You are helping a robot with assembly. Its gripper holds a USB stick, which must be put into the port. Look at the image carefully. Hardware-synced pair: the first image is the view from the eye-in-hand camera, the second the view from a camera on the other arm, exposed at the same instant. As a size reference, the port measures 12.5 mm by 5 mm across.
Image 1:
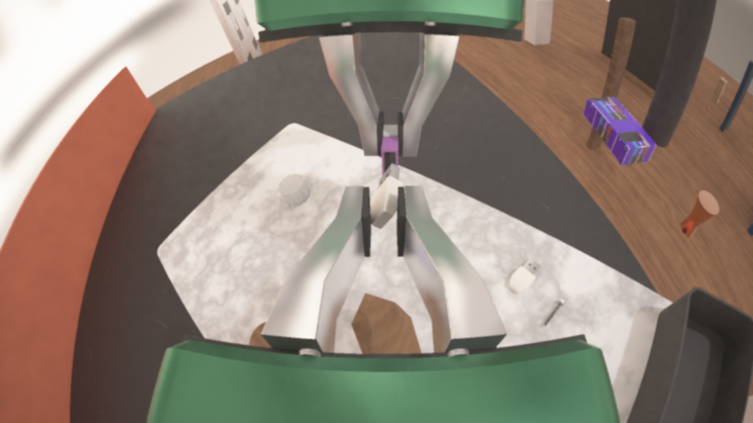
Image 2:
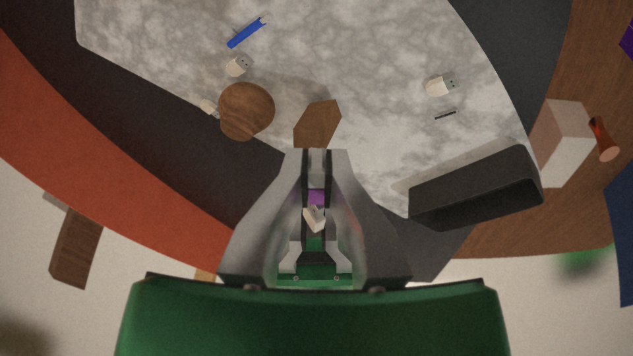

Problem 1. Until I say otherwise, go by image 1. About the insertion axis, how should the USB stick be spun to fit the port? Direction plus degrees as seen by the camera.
CCW 31°

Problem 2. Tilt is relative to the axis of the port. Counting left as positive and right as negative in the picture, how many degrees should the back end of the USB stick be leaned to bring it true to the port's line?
-4°

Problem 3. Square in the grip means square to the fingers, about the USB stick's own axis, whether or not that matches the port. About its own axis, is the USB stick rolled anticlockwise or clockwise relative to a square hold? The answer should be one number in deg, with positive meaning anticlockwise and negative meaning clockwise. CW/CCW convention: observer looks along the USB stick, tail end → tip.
-31

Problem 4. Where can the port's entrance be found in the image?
(389, 163)

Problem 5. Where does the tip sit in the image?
(389, 173)

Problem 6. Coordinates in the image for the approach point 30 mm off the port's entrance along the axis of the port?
(388, 205)

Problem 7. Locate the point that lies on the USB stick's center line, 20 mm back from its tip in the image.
(385, 202)

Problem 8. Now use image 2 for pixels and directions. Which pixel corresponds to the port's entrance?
(316, 192)

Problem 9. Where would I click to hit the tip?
(316, 200)

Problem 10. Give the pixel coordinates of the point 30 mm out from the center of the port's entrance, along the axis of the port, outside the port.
(315, 218)

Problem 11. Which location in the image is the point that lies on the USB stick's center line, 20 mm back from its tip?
(313, 217)

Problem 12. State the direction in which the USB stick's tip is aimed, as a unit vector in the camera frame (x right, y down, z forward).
[0.08, -0.60, -0.79]

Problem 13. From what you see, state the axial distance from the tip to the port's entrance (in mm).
8.5 mm

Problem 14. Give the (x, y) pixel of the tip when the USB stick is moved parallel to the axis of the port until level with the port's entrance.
(316, 192)

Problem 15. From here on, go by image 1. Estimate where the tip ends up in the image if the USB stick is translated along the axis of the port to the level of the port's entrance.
(389, 163)

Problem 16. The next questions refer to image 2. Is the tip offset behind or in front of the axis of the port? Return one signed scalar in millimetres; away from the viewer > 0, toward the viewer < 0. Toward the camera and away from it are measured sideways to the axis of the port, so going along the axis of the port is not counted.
0.0
